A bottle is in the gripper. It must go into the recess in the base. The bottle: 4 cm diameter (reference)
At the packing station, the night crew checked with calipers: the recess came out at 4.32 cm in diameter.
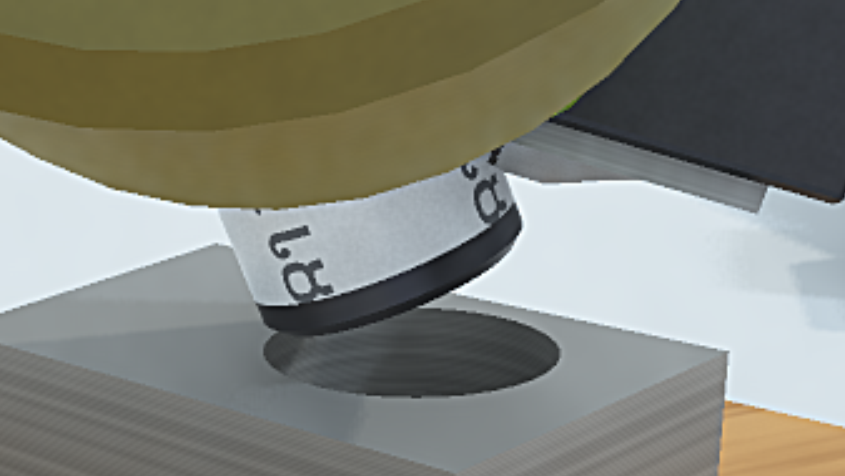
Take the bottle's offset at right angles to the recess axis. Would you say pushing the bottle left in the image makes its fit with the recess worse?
Yes

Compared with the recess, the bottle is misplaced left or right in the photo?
Left

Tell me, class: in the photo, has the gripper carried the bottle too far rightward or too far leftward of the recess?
It has carried it too far leftward.

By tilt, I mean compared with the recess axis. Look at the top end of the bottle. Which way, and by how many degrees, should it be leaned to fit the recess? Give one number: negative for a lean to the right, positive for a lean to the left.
-22°
